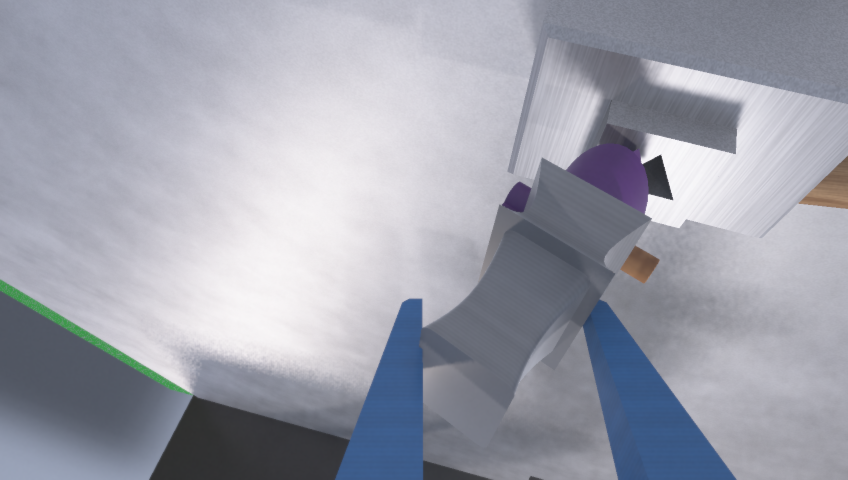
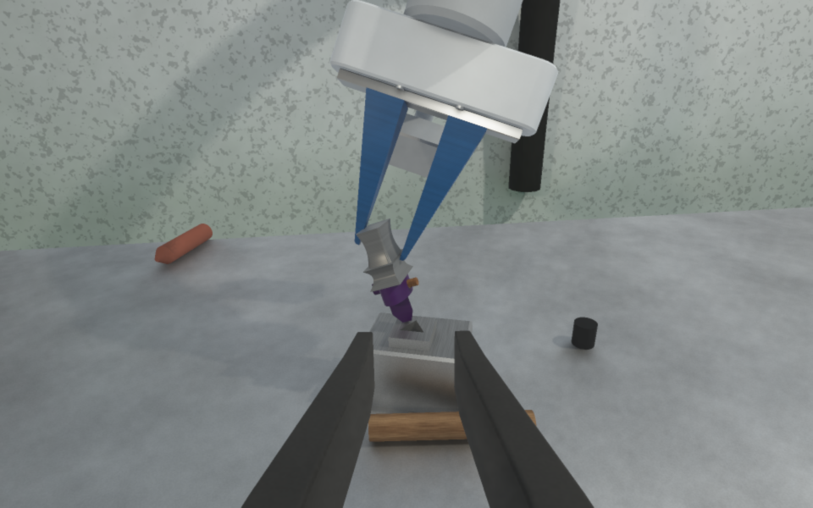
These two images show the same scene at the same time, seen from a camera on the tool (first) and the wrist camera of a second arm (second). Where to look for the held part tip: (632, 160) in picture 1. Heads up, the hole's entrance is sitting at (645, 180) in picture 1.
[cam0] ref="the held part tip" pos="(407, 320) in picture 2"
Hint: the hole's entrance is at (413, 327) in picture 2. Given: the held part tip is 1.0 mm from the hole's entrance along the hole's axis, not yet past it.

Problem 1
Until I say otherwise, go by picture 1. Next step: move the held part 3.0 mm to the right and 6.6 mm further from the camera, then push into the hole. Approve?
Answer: Not yet. Tilt the held part's tail end 17.8° to the right and 10.9° further from the camera, pivoting on its tip. Then make that move, and guide it straight in.
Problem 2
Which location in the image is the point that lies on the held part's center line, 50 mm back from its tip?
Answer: (495, 341)
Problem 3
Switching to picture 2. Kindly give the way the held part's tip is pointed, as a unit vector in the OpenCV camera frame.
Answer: [0.33, 0.92, 0.20]
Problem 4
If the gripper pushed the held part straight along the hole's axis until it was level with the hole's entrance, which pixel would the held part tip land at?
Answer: (407, 321)
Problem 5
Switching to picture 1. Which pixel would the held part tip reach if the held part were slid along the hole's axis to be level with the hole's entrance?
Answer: (633, 157)
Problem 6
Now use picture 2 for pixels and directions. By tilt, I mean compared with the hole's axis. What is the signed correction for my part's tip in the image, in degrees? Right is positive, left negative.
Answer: -17.9°
